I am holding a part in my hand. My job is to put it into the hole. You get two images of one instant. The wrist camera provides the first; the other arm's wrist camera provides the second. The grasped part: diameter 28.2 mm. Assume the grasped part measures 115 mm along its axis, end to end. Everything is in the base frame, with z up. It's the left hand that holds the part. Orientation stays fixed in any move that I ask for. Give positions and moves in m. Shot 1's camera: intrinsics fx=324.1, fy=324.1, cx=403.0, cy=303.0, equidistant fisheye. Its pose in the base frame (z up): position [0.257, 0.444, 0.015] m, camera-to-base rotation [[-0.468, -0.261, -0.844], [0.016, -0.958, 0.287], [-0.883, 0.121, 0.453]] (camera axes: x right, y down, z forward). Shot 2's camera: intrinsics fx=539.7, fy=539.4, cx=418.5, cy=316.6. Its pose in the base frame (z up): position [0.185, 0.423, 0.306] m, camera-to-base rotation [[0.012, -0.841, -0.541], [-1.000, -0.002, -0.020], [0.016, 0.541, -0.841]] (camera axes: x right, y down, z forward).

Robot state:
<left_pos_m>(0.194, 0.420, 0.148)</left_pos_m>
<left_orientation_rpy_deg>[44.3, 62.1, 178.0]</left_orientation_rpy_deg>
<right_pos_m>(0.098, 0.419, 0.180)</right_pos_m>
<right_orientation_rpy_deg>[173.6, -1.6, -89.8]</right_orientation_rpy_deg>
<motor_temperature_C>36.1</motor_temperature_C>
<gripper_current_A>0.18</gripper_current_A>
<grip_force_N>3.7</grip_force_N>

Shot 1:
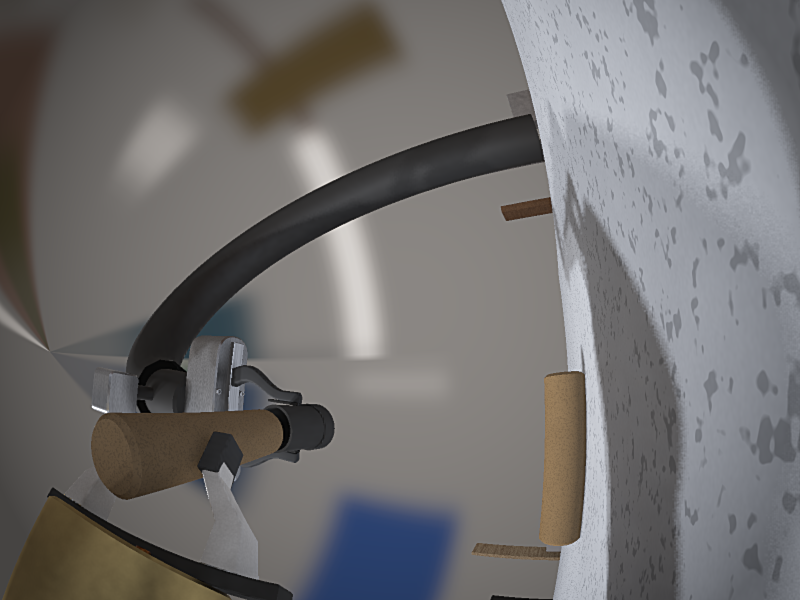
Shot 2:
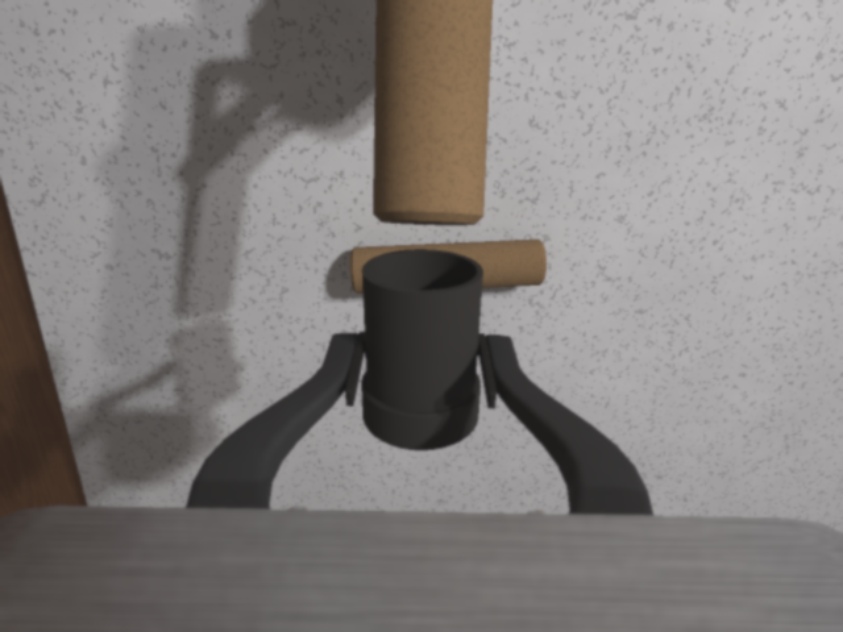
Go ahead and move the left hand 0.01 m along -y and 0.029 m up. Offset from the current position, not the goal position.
(0.000, -0.010, 0.029)
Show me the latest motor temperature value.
36.1 C
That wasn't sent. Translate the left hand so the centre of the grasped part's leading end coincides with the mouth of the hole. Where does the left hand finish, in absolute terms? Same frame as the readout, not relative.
(0.183, 0.421, 0.151)
